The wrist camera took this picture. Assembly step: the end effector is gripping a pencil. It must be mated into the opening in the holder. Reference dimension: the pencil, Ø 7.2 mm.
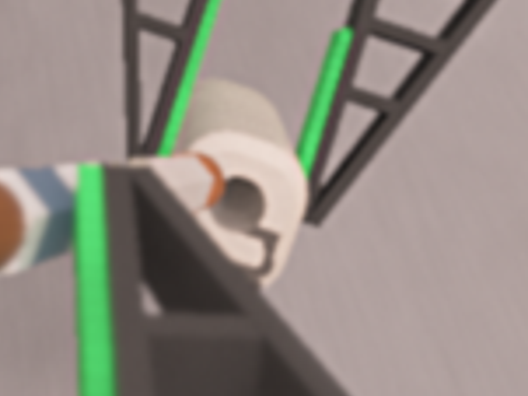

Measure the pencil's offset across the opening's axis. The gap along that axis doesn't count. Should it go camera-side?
No.
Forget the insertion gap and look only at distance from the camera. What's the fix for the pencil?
Move it away from the camera.
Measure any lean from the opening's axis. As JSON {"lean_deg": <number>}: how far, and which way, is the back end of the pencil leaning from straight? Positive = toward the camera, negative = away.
{"lean_deg": 14}
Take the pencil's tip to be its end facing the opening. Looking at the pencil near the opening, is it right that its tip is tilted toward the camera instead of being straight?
No
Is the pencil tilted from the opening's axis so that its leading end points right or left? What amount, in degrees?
Right, 7 deg
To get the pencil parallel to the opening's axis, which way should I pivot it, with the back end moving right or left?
Right
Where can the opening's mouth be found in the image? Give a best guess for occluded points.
(237, 204)
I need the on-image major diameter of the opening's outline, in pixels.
59 px
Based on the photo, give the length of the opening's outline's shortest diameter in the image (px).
57 px
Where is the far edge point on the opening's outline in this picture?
(243, 232)
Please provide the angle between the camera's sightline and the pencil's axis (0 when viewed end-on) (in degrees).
7 deg
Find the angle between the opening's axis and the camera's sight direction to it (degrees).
16 deg
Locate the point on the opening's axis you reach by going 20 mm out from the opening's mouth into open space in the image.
(248, 250)
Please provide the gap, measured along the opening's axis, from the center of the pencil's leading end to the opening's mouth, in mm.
2.9 mm
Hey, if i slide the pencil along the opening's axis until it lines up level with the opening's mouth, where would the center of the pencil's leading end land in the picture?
(196, 175)
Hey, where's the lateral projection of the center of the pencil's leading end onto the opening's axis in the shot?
(238, 210)
